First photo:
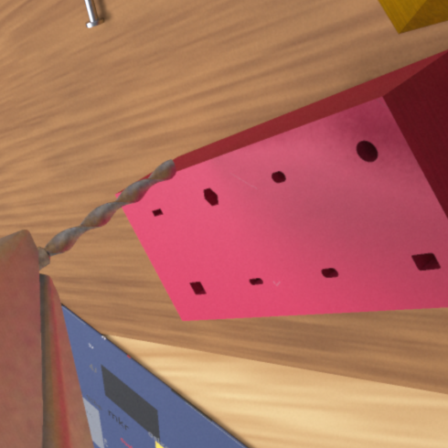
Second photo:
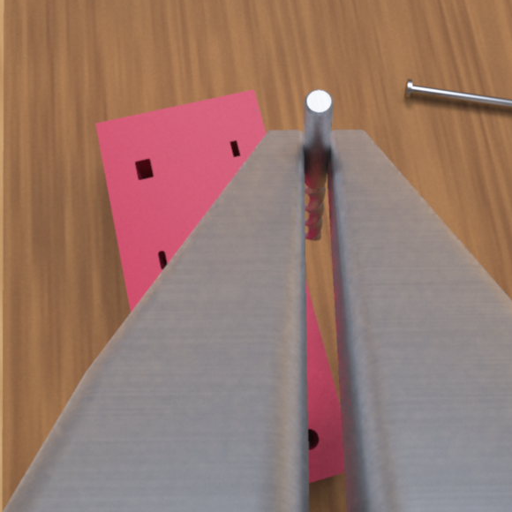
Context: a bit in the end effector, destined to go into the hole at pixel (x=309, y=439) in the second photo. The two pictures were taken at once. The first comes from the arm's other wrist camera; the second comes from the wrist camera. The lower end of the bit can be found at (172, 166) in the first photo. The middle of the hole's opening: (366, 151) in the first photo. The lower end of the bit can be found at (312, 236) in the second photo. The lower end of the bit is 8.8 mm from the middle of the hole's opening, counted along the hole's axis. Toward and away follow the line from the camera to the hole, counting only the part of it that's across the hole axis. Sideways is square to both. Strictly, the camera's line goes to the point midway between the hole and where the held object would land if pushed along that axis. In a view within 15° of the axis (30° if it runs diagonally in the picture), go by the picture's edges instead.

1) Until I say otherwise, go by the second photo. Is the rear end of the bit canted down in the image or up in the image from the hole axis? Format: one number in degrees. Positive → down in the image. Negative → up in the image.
-0.7

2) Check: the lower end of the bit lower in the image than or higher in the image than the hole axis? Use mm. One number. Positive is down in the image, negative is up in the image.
-38.6

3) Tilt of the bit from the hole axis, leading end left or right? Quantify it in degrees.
Right, 3.0°

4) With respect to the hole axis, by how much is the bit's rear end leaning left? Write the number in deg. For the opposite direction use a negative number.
3.0
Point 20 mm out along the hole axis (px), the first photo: (292, 206)
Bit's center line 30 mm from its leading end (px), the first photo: (59, 244)
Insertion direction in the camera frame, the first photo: [0.76, -0.40, 0.52]
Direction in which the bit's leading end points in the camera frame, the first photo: [0.74, -0.45, 0.49]
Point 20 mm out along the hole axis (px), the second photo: (316, 440)
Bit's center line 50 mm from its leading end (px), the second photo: (317, 136)
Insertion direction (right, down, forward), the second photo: [-0.06, 0.35, 0.94]
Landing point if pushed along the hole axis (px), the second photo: (309, 247)
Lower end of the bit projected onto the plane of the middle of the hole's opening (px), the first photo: (202, 149)

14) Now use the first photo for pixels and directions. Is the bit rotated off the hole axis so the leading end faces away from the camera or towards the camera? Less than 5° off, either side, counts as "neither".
neither

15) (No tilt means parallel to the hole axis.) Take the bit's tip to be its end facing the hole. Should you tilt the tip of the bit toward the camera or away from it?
away
